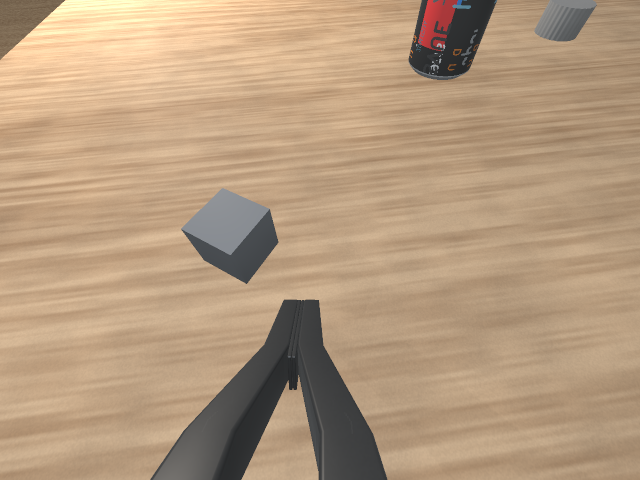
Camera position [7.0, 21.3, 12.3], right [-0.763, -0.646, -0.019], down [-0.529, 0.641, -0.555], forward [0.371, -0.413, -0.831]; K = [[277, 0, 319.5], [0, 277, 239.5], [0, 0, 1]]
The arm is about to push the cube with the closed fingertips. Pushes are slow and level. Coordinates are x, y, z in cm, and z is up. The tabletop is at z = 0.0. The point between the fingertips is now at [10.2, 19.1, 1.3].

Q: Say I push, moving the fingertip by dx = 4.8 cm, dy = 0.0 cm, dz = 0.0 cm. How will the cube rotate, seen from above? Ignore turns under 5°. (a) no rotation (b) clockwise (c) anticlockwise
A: b

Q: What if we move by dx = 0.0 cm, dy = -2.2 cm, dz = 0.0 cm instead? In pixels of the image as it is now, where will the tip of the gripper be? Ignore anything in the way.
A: [334, 275]
